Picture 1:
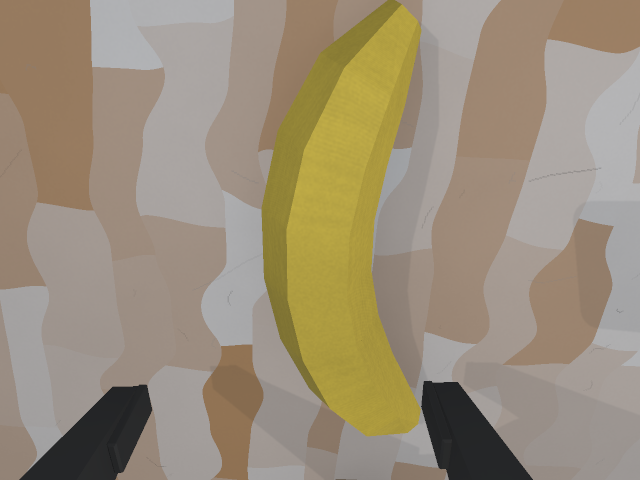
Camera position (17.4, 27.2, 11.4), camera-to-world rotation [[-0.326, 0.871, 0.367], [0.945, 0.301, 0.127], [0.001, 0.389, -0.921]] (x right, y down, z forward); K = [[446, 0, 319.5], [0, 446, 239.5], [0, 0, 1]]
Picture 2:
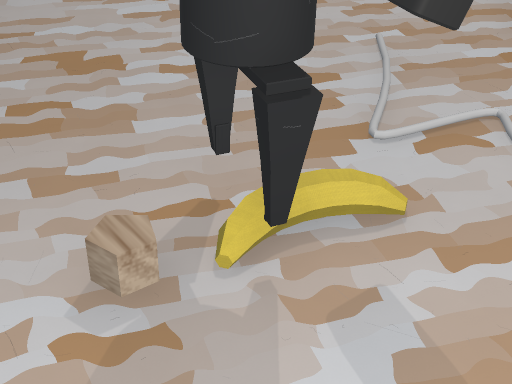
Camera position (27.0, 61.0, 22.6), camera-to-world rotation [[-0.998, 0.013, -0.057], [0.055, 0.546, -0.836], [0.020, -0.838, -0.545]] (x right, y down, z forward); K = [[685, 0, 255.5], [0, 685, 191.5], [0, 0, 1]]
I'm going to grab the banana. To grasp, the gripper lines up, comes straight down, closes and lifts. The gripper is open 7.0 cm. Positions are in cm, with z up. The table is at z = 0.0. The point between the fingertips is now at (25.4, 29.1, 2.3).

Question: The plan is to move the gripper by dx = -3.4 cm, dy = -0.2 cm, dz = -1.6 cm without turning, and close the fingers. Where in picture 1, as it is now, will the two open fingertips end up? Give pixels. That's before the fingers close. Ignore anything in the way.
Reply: (188, 253) and (455, 249)

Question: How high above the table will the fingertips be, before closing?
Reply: 0.7 cm

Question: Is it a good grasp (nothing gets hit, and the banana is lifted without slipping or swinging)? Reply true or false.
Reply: true
